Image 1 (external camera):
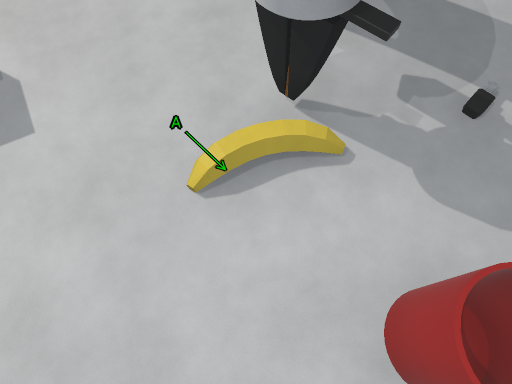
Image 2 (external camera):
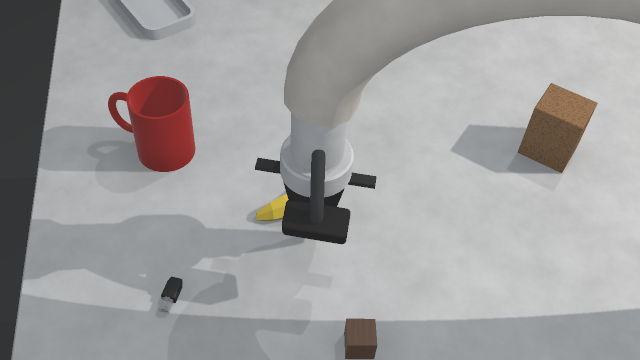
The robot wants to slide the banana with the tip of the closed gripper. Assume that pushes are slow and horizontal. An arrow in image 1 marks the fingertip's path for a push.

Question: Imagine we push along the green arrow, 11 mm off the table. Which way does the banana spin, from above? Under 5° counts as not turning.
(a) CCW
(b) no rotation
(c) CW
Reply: a
